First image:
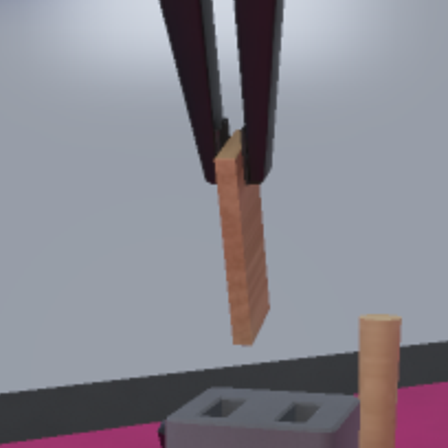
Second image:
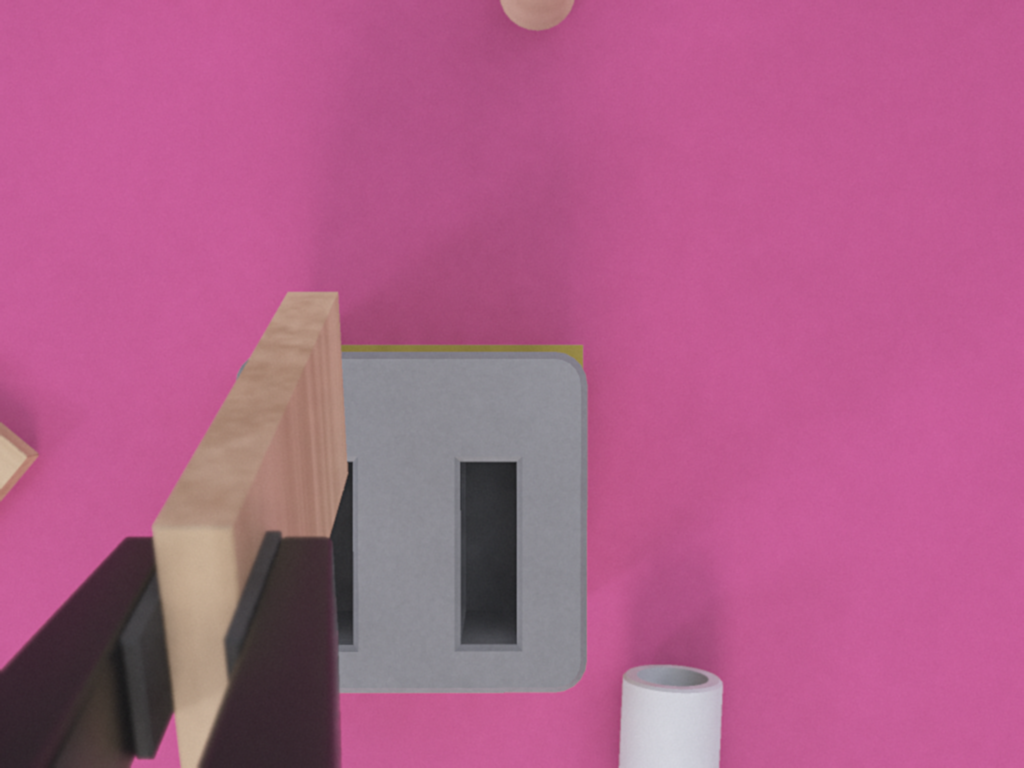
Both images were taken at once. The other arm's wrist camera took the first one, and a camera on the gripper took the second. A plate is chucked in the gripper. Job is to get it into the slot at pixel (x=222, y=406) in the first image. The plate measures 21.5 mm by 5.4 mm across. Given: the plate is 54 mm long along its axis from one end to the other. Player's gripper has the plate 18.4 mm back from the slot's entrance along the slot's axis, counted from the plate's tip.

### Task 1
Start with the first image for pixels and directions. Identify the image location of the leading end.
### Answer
(252, 327)

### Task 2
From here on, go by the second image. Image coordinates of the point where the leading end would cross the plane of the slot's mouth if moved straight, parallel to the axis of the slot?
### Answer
(341, 381)

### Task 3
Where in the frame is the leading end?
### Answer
(318, 384)

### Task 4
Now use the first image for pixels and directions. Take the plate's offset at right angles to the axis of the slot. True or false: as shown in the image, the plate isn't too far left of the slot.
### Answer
True

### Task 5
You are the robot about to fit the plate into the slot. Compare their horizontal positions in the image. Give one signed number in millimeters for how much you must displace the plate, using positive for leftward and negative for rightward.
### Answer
+7.8 mm

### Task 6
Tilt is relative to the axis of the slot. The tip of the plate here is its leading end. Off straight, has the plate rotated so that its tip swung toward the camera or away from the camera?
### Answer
Away from the camera

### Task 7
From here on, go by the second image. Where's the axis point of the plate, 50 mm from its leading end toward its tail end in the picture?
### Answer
(218, 634)

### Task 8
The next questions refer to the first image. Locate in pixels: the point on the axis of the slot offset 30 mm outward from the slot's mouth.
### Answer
(223, 295)

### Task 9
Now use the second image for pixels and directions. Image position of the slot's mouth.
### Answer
(324, 554)

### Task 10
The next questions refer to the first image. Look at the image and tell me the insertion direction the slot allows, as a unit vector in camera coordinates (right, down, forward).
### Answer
[0.00, 0.98, 0.19]

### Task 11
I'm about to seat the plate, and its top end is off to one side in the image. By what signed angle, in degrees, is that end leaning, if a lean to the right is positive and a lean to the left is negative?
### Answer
-5°

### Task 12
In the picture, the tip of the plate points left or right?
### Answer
right

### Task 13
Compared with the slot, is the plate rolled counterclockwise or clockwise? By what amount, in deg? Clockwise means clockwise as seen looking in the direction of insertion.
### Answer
0°

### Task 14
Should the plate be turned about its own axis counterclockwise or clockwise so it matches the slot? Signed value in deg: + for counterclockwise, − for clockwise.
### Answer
0

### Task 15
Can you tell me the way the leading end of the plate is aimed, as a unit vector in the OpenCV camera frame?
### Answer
[0.11, 0.86, 0.50]

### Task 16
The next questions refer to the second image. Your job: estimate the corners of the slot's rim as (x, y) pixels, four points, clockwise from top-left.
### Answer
(295, 462), (352, 462), (352, 646), (295, 646)

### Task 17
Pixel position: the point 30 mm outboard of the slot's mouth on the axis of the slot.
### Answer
(279, 602)

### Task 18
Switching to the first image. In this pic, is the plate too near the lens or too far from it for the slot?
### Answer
Too far

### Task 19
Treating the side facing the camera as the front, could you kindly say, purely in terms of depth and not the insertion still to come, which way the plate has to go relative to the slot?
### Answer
Toward the front

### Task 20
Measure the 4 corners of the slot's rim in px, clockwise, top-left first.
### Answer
(197, 415), (221, 397), (246, 398), (224, 417)

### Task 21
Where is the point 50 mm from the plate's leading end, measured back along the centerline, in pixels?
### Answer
(236, 157)

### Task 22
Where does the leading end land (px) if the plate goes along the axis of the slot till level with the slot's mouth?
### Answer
(251, 391)

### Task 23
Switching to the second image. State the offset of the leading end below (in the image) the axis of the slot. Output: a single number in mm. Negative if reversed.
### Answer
-21.9

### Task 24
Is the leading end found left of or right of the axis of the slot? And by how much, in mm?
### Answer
Right, 2.3 mm
